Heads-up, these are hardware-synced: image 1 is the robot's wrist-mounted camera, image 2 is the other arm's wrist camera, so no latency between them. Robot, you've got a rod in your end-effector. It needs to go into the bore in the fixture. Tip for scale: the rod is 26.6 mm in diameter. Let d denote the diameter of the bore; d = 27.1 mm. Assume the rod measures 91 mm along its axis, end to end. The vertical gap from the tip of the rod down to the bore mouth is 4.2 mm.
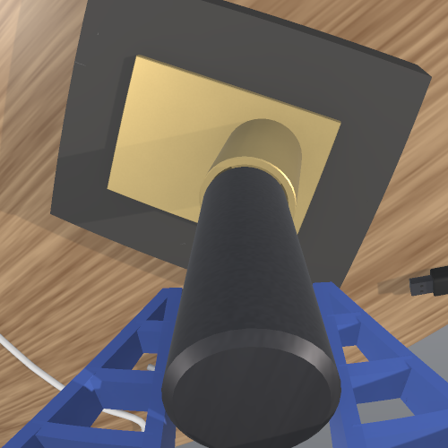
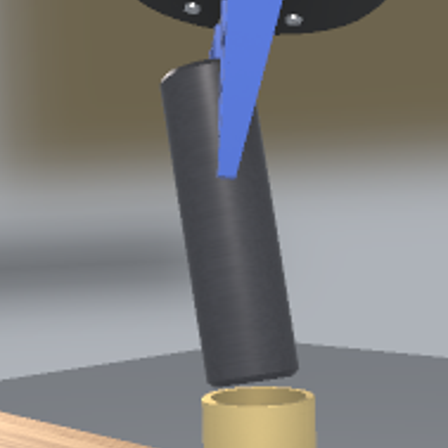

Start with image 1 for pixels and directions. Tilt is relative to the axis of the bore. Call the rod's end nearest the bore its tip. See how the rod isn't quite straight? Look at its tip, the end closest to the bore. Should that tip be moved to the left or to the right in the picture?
Right
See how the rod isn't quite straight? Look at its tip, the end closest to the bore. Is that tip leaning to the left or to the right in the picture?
Left
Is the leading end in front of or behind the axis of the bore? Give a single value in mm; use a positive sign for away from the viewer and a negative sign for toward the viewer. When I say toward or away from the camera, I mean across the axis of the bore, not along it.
-1.0
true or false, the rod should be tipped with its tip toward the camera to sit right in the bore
true
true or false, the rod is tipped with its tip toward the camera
false
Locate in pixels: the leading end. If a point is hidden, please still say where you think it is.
[244, 205]
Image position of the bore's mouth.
[246, 203]
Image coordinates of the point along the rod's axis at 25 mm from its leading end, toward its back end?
[245, 236]
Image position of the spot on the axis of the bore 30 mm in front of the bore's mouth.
[230, 250]
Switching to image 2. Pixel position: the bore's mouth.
[257, 396]
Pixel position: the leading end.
[253, 381]
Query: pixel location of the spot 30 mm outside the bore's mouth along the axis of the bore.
[255, 291]
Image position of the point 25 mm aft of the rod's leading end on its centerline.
[240, 295]
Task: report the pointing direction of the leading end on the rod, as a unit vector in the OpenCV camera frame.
[0.15, 0.99, -0.03]
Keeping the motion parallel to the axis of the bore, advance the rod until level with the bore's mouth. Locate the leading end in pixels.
[254, 396]
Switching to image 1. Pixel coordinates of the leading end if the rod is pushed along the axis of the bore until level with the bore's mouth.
[246, 200]
